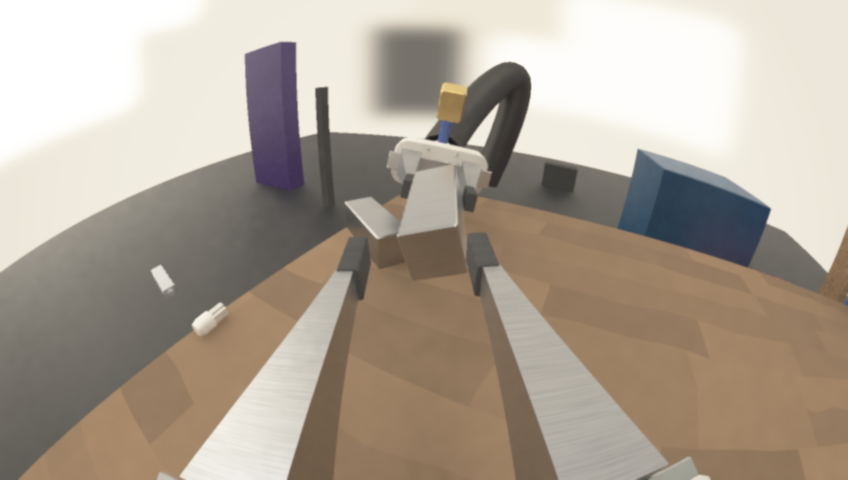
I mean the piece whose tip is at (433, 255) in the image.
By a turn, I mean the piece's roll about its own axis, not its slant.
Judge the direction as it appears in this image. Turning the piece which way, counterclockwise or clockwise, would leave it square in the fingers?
Clockwise
